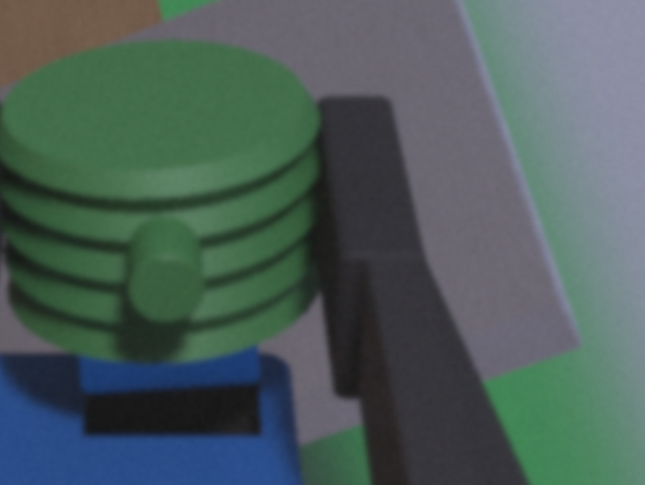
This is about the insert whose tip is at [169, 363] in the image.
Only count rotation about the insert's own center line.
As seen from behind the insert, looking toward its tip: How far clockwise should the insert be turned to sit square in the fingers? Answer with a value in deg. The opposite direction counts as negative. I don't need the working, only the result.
+2.0
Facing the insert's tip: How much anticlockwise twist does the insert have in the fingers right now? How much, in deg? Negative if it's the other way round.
-2.0
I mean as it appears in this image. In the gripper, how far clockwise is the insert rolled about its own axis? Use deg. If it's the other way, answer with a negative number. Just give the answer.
-2.0
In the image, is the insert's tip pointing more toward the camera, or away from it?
away
